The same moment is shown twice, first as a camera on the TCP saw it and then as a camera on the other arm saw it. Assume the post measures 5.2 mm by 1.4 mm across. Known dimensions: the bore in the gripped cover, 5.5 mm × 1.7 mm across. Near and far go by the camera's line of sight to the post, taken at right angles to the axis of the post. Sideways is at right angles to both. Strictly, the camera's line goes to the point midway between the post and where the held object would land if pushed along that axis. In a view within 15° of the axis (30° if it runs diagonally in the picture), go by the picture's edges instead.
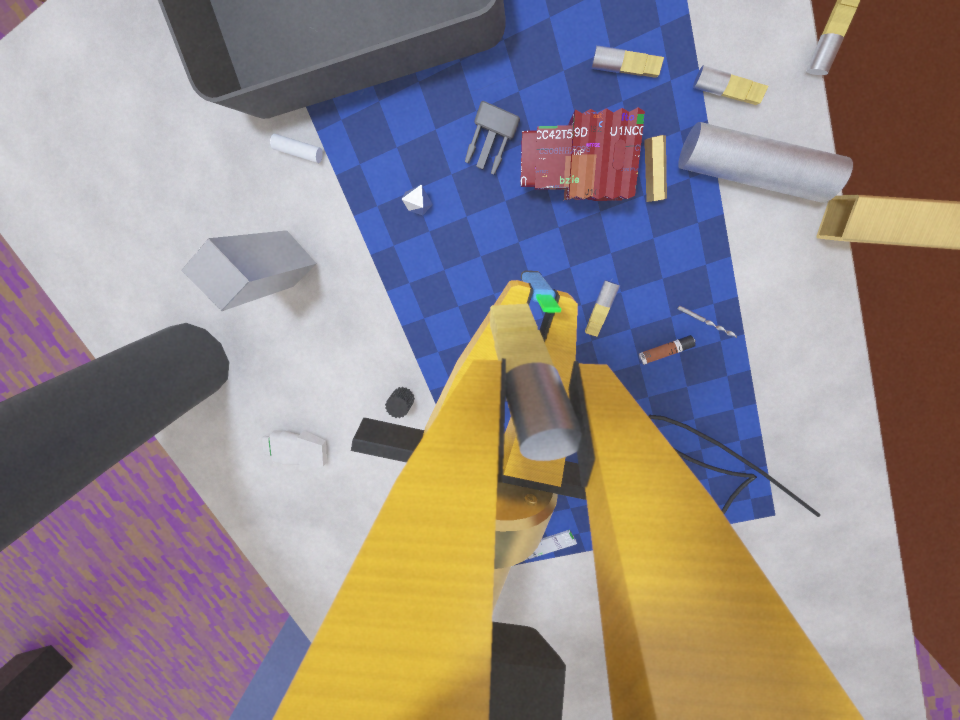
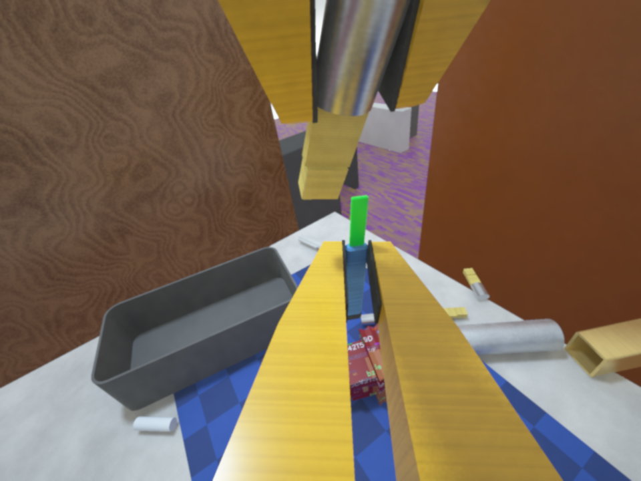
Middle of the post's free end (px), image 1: (552,310)
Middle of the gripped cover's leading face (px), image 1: (508,314)
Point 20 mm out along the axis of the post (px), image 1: (565,330)
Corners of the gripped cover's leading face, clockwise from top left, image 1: (490,305), (528,302), (525,323), (489,325)
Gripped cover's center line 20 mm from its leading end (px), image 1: (524,360)
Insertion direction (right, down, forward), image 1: [0.01, -0.38, 0.93]
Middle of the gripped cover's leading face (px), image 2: (318,190)
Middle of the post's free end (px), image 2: (359,196)
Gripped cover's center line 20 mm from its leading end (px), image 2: (334,128)
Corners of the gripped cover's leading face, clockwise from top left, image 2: (298,182), (333,182), (338,199), (301,200)
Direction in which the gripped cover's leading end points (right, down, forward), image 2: [-0.18, 0.54, 0.82]
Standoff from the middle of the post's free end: 3.8 mm
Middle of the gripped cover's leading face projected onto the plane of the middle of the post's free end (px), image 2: (318,202)
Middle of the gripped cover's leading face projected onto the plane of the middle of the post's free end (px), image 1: (507,310)
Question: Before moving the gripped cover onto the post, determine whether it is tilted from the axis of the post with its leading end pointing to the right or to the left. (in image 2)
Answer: Left
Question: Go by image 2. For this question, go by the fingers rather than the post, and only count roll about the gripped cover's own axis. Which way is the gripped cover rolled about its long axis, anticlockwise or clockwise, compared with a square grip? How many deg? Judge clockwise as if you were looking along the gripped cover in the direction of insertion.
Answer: Clockwise, 2 degrees
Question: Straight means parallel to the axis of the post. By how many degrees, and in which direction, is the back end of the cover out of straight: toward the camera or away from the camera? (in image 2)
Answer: 17°, toward the camera
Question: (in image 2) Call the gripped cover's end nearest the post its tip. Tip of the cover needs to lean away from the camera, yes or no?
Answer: No
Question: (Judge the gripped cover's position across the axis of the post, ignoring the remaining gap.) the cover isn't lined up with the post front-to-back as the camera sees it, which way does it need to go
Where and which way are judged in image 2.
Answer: back, away from the camera
